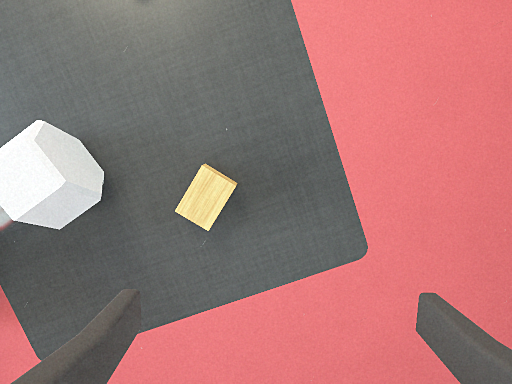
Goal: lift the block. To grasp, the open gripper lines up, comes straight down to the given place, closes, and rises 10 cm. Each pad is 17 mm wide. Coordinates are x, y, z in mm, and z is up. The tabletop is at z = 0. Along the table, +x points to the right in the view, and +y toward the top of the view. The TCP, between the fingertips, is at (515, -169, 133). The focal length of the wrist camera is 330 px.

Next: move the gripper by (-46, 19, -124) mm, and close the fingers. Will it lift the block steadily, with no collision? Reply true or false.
true

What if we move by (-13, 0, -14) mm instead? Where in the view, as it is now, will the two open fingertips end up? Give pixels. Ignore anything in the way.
(122, 293) and (371, 296)

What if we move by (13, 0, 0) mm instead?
(175, 309) and (451, 313)

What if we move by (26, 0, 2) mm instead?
(207, 312) and (488, 316)
